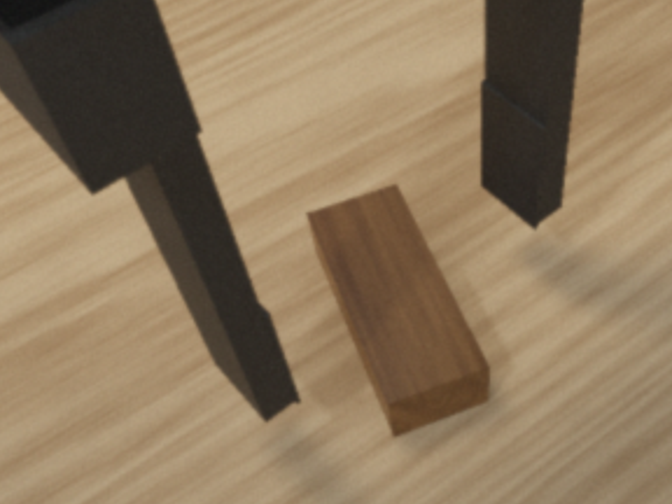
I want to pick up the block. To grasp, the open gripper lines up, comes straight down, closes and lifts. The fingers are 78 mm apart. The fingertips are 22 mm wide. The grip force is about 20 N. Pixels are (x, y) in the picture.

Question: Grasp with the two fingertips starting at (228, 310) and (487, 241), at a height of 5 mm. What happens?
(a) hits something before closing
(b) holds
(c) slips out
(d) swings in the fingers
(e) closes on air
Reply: b
